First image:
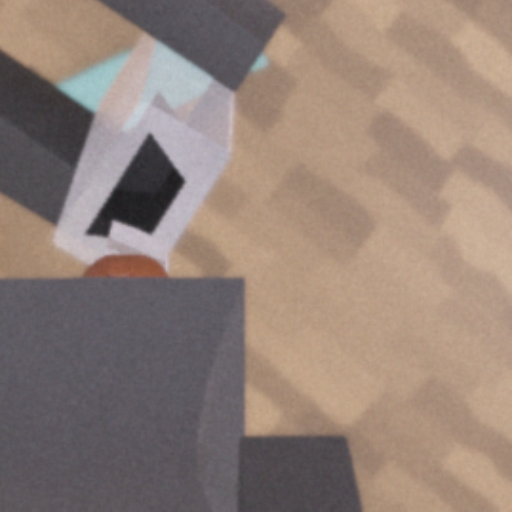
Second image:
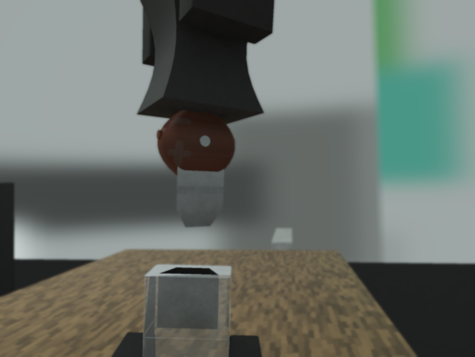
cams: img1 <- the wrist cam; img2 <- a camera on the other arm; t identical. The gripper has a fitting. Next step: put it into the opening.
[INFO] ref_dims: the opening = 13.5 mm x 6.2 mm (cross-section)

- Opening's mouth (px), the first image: (141,197)
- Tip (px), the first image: (145,258)
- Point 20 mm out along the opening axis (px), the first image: (121,295)
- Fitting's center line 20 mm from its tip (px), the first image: (123,375)
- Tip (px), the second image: (195,226)
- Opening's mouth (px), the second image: (190,270)
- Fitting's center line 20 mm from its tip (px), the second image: (197,142)
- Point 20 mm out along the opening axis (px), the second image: (192,184)
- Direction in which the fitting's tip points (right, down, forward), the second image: [-0.02, 1.00, -0.02]
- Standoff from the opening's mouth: 10.1 mm
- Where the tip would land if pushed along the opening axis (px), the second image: (194,268)
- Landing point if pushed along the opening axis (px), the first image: (154,211)
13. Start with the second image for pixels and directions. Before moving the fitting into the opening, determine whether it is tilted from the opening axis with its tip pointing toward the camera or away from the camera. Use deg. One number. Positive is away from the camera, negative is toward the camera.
0.4
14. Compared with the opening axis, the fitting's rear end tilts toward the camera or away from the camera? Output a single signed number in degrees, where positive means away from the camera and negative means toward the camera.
-0.4
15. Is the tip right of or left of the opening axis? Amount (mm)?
0.9 mm right
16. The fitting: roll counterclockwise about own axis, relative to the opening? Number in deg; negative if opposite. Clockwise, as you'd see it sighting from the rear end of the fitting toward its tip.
31.7
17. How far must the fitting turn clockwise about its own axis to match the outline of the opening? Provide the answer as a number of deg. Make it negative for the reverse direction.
31.7
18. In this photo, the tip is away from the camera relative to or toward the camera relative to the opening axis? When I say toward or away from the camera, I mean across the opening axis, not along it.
Away
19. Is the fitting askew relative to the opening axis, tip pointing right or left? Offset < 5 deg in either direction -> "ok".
ok
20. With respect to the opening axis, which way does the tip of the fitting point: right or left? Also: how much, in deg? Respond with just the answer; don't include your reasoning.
0.0 deg
